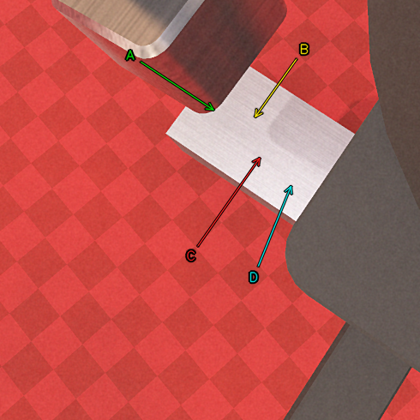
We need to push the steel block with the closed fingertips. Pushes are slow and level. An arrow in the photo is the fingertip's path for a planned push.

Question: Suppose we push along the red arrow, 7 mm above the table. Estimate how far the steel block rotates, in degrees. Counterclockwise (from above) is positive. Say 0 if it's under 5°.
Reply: 0

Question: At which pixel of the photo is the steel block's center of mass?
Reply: [266, 145]

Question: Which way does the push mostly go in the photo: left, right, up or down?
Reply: up
